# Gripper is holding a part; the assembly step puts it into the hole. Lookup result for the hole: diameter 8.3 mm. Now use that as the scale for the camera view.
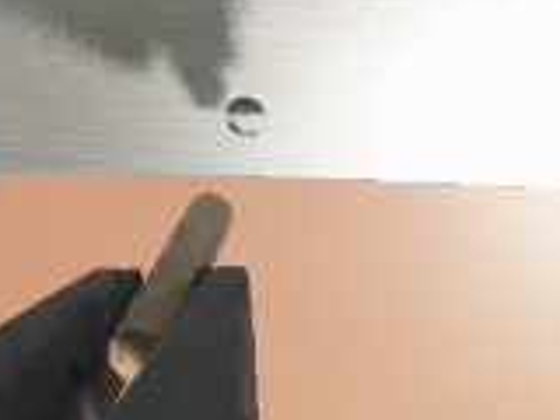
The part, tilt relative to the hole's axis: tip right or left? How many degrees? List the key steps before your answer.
Tip at (210, 215)
30 mm back along its center line: (165, 303)
If it were straight, that would be at (148, 308)
The difference has a component of 17.3 px right
At about 6.84 px/mm, that's 17.3 / 6.84 = 2.5 mm
Its rear end leans asin(2.5 / 30) = 5° that way, so its tip points left
Answer: 5 degrees left
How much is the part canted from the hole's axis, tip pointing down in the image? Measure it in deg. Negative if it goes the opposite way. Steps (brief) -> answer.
Tip at (210, 215)
30 mm back along its center line: (165, 303)
If it were straight, that would be at (148, 308)
The difference has a component of 5.0 px up in the image
At about 6.49 px/mm, that's 5.0 / 6.49 = 0.8 mm
Its rear end leans asin(0.8 / 30) = 2° that way, so its tip points down in the image
Answer: +2
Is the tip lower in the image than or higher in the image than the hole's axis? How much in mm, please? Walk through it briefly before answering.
Tip at (210, 215), hole at (245, 117)
Gap along the axis ≈ 31.7 mm
Pushed straight in, it lands at (256, 148)
Its miss has a component of 31.1 px down in the image
Scale that way ≈ 4.83 px/mm
Offset = 31.1 / 4.83 = 6.4 mm
Answer: 6.4 mm lower
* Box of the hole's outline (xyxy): [225, 96, 266, 136]
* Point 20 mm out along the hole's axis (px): (216, 153)
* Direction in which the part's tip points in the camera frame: [0.00, -0.50, 0.87]
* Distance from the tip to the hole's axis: 6.7 mm
